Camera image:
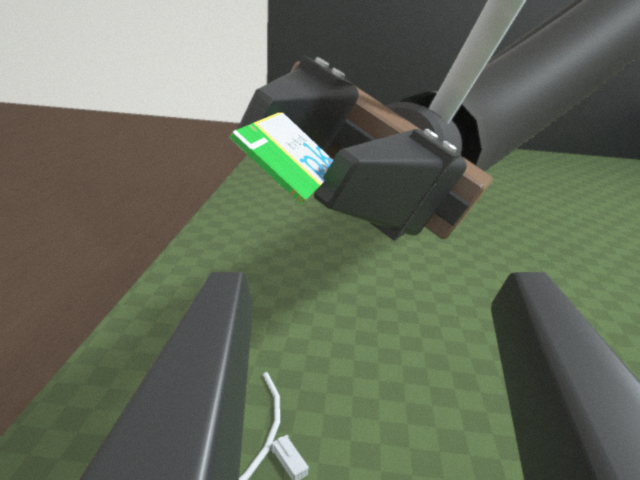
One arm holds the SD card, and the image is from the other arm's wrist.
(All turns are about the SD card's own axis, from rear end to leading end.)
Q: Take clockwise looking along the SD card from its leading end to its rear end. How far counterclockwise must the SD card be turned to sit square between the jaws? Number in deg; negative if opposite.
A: 13
